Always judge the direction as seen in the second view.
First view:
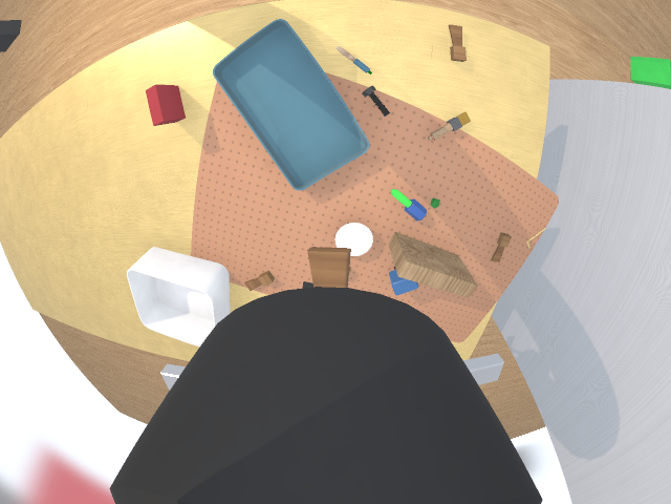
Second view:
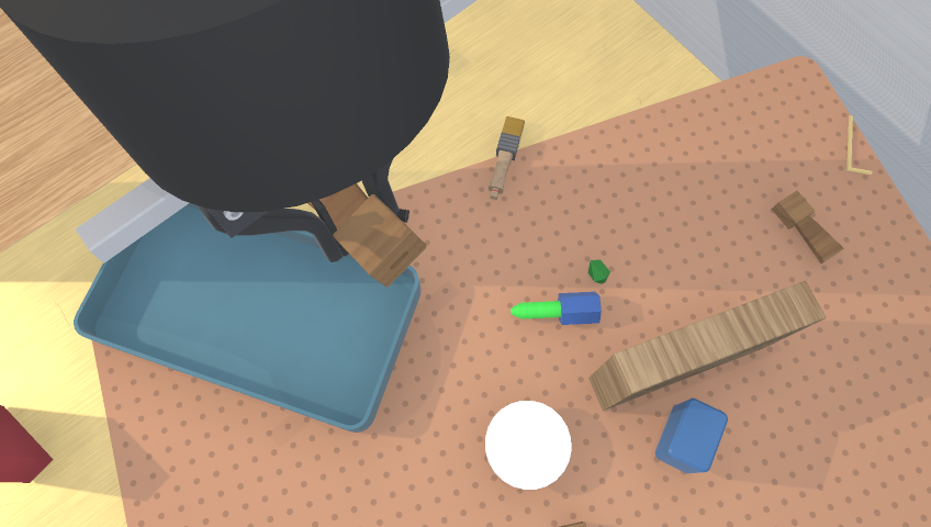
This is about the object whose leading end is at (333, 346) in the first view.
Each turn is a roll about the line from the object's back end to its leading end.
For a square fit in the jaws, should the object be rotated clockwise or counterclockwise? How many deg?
14° clockwise
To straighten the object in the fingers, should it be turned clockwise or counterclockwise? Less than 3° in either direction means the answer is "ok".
clockwise
